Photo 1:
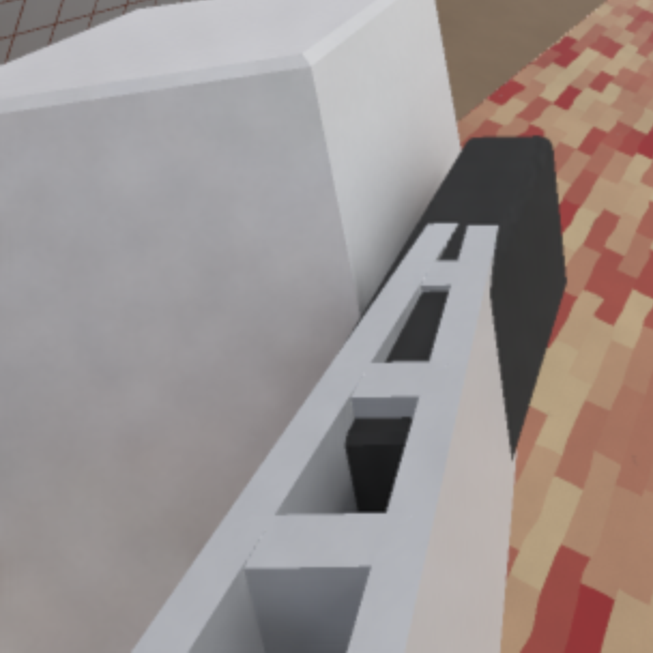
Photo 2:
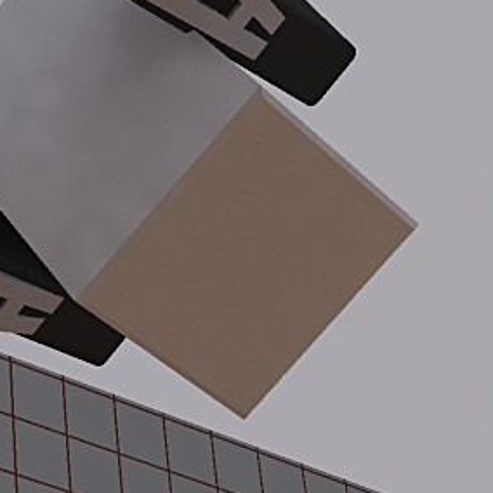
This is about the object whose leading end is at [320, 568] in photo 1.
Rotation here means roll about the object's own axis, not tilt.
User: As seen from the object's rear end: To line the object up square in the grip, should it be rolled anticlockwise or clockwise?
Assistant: clockwise
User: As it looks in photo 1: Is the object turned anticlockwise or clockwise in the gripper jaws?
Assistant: anticlockwise
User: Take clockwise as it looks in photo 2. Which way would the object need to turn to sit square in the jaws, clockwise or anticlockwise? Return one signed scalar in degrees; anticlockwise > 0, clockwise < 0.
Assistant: 7
